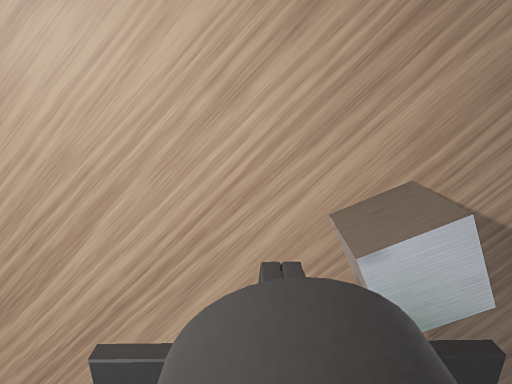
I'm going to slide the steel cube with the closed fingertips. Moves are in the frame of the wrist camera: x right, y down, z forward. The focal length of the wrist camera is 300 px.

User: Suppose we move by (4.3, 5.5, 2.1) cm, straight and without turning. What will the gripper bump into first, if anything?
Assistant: Nothing

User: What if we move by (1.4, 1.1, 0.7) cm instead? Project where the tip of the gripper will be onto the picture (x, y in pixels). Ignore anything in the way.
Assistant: (310, 295)

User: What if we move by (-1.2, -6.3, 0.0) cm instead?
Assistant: (251, 125)
